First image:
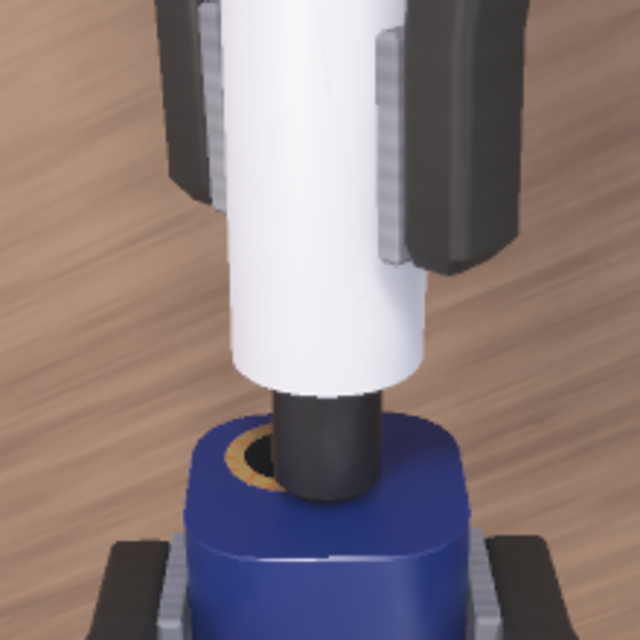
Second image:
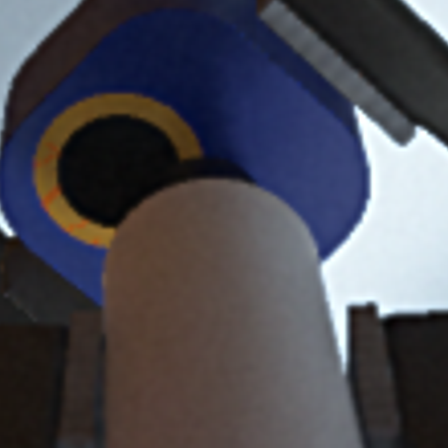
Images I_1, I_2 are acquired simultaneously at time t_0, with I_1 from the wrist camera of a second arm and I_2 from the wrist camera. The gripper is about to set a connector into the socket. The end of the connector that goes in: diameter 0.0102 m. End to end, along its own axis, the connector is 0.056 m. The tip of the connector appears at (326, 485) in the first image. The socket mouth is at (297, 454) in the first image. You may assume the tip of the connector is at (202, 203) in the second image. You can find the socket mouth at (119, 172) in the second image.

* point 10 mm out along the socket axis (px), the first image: (295, 363)
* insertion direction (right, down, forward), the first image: [0.05, 0.87, 0.50]
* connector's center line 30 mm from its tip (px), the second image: (223, 379)
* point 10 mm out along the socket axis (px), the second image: (118, 223)
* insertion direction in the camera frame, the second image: [0.01, -0.43, 0.91]
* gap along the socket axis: 1 mm
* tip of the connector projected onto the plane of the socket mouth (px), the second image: (202, 200)
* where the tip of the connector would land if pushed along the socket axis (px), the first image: (326, 490)

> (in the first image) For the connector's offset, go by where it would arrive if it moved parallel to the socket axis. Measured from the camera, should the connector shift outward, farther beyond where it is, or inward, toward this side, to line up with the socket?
Outward

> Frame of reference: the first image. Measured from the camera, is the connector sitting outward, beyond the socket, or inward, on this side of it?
Inward

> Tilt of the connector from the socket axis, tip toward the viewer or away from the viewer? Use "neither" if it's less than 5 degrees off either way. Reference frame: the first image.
neither

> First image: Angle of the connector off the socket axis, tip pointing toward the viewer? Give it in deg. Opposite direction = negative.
-0.9

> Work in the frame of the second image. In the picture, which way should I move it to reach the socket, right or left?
left

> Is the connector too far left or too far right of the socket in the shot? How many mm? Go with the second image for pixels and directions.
Right, 7 mm

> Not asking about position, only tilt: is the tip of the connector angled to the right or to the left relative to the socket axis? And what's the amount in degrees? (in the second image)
left, 1.3 degrees
